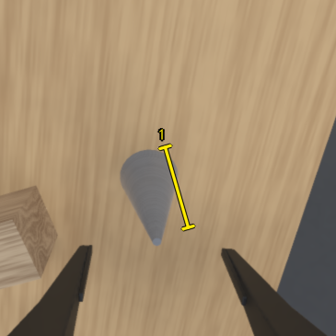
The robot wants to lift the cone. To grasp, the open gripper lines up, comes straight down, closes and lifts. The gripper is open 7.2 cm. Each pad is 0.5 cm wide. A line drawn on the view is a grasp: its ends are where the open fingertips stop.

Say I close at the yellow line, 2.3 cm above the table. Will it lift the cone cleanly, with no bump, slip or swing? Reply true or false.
false
